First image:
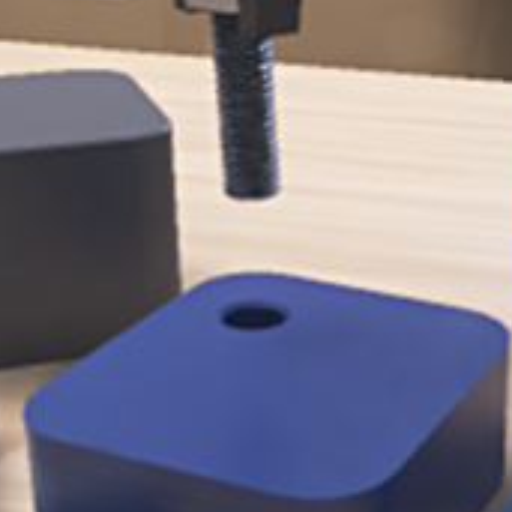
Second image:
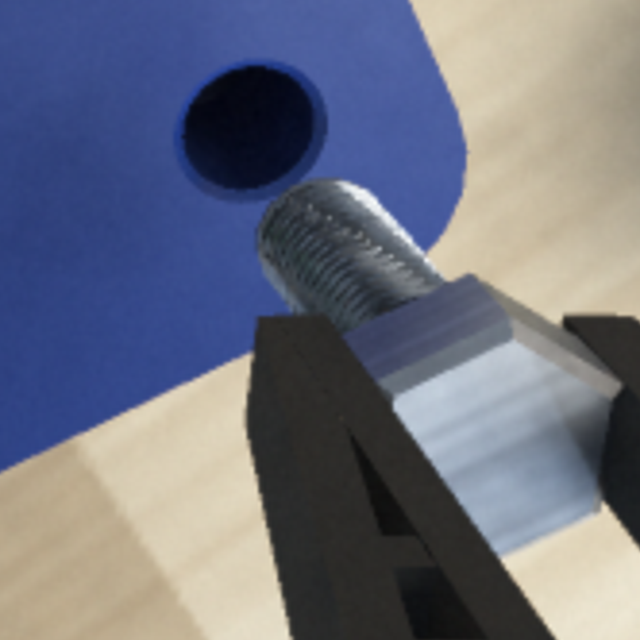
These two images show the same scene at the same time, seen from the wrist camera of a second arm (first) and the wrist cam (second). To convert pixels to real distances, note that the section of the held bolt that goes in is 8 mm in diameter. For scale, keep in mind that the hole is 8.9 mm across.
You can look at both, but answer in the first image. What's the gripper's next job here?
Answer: It's lined up and straight, so push it straight in.
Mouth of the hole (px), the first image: (253, 314)
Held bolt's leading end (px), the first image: (252, 192)
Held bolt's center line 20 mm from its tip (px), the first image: (241, 44)
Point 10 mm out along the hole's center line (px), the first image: (251, 247)
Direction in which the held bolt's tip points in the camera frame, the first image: [-0.01, 0.90, 0.44]
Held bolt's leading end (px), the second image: (318, 235)
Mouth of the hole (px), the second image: (250, 132)
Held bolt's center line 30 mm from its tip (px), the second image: (474, 431)
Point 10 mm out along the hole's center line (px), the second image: (288, 184)
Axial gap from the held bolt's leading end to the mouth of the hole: 17.9 mm
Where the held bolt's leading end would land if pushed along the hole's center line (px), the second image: (247, 136)
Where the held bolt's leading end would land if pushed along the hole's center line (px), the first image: (256, 314)
